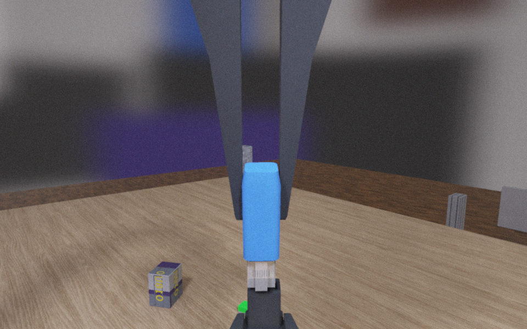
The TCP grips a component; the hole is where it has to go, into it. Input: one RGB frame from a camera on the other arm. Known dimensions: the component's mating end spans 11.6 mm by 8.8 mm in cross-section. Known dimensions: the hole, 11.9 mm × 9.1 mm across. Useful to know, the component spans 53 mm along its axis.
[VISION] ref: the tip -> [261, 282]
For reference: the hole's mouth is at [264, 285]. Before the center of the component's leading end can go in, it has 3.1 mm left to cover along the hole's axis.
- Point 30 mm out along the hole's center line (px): [264, 219]
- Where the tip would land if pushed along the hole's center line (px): [261, 289]
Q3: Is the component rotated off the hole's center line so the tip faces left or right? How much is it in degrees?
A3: 0°
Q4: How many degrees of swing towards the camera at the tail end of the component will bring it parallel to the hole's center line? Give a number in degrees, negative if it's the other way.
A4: -11
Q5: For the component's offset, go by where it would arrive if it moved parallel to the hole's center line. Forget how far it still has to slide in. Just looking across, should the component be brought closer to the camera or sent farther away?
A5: farther away
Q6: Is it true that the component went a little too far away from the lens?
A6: No
